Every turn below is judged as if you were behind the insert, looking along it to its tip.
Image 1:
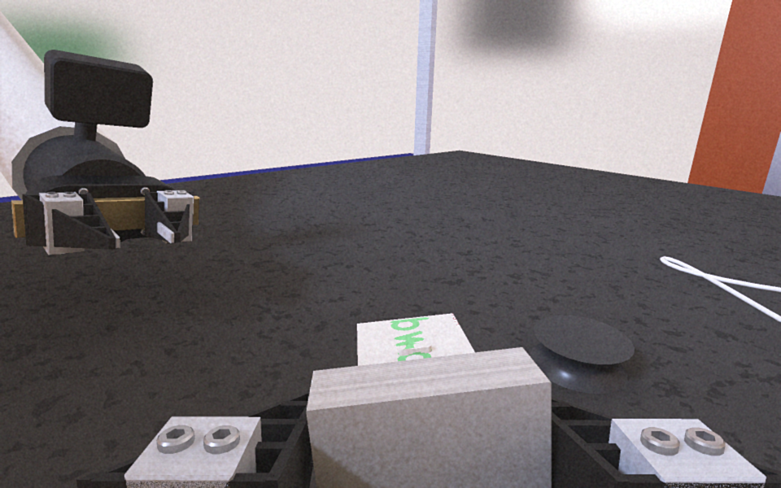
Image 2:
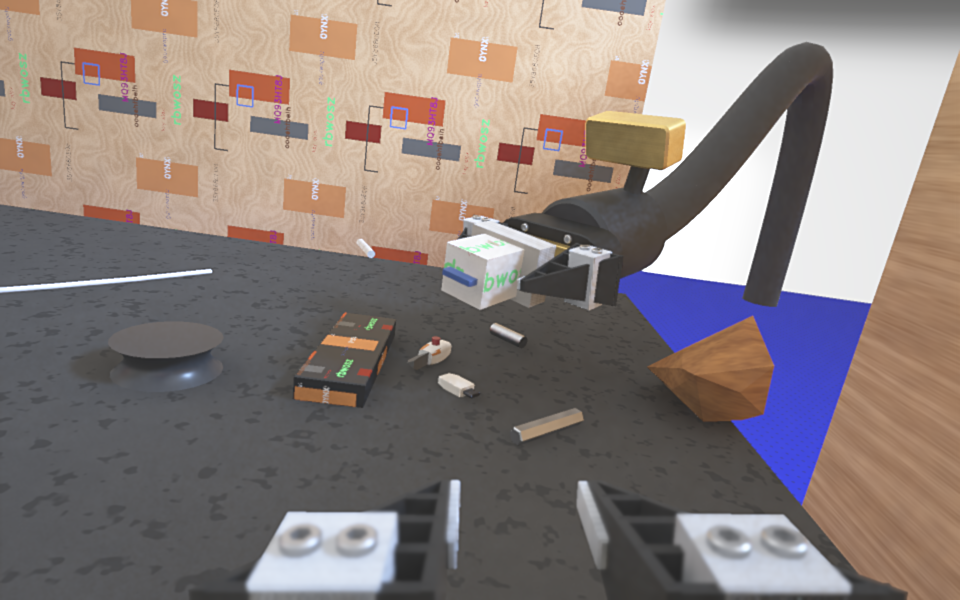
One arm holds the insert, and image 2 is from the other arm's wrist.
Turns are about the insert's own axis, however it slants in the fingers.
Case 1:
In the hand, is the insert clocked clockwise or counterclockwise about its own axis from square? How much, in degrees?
Counterclockwise, 5°
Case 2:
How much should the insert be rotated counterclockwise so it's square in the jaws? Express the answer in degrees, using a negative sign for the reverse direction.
-5
